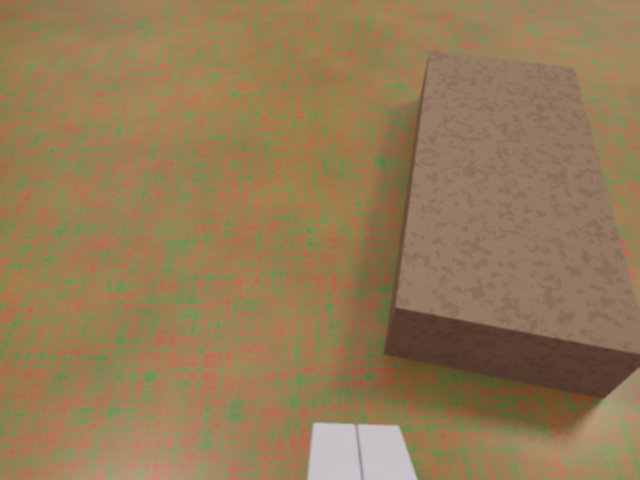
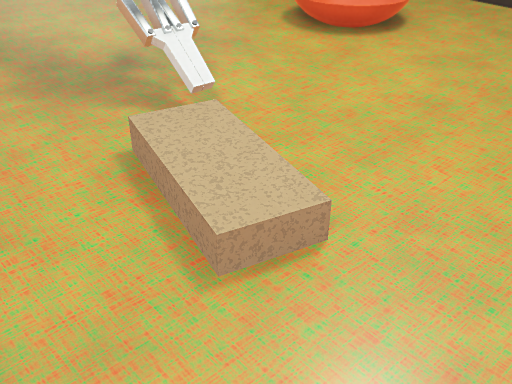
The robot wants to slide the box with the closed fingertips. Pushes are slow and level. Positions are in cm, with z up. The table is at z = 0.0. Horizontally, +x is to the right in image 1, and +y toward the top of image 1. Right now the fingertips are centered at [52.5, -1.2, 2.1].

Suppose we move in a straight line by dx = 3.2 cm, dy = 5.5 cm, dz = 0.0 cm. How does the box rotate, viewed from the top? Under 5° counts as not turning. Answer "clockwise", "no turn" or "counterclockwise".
no turn

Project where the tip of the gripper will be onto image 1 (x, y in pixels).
[451, 258]

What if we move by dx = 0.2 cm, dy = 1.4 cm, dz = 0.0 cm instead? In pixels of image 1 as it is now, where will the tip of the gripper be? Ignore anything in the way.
[360, 383]

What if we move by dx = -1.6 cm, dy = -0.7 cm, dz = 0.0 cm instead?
[284, 475]

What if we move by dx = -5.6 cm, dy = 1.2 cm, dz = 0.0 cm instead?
[124, 390]

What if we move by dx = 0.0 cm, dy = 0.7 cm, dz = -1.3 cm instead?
[350, 432]

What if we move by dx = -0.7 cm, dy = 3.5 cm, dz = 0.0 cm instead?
[324, 310]
